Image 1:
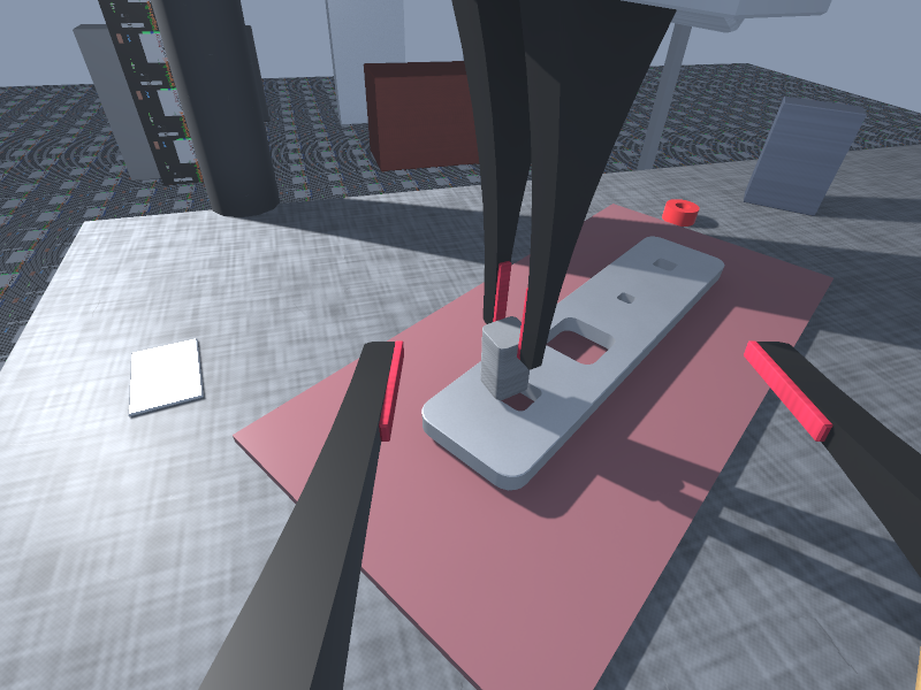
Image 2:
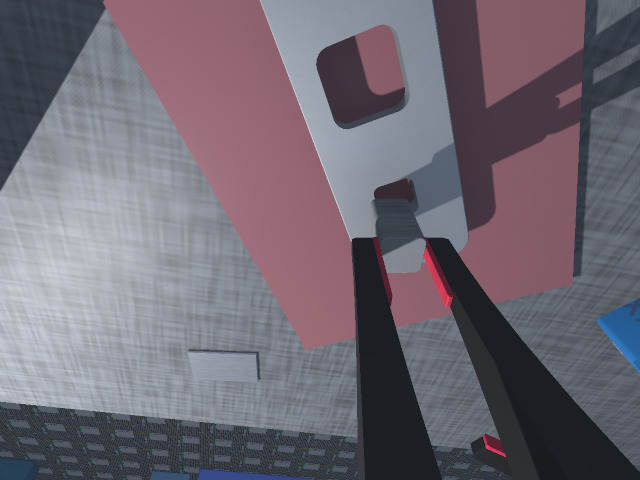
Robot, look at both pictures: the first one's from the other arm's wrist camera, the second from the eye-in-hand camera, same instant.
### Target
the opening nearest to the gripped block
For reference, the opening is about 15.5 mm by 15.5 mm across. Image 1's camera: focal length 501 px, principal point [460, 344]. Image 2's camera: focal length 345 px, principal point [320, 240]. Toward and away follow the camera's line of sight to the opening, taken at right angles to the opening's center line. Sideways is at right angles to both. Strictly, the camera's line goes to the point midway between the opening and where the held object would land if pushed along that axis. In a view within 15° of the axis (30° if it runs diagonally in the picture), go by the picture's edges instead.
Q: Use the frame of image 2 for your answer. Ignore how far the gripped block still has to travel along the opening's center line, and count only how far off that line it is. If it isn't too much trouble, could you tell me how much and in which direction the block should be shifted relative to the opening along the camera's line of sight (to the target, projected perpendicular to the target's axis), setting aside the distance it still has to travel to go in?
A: 2.5 mm toward the camera
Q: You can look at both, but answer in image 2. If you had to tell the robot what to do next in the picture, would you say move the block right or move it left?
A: I'd say move it right.
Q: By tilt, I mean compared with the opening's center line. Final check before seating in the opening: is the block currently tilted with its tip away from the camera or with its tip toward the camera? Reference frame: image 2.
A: It is tilted with its tip 3° toward the camera.
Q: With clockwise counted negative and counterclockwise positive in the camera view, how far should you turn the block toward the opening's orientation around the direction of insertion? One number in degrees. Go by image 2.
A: +20°
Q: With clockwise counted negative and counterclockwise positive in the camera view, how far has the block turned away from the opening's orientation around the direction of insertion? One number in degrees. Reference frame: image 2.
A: -20°
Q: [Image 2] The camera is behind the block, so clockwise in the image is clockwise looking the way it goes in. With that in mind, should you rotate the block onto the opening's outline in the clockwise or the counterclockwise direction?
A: Rotate it in the counterclockwise direction.
